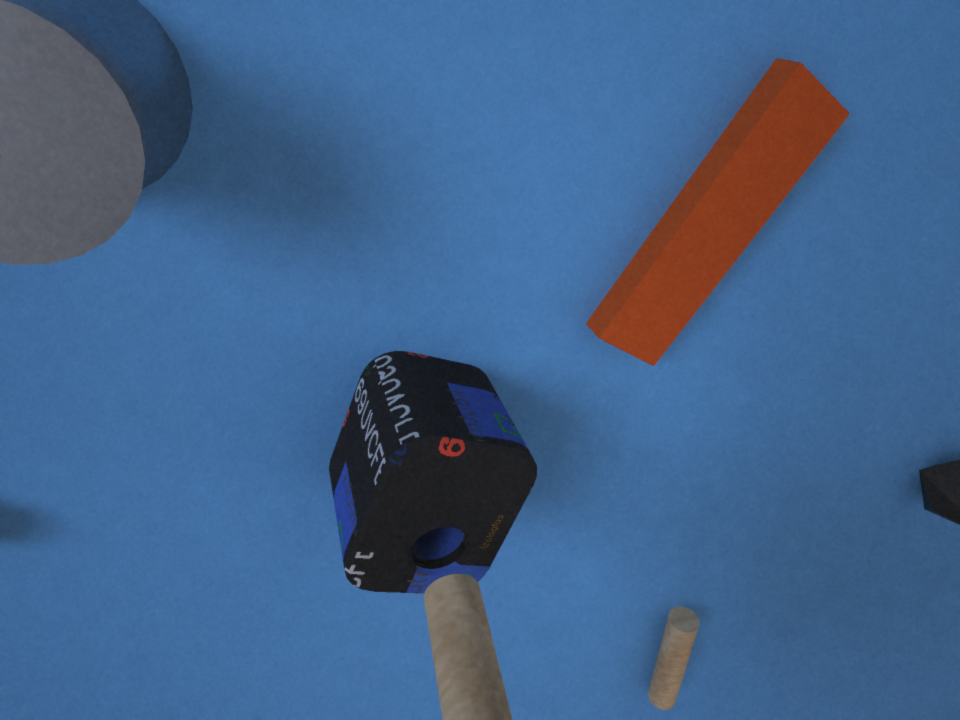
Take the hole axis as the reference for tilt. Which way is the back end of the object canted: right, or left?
It's canted left.
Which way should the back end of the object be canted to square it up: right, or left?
It should be canted right.
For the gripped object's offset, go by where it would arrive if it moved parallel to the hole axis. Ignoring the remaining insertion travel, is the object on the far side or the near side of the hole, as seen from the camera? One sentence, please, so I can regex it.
It is on the near side.
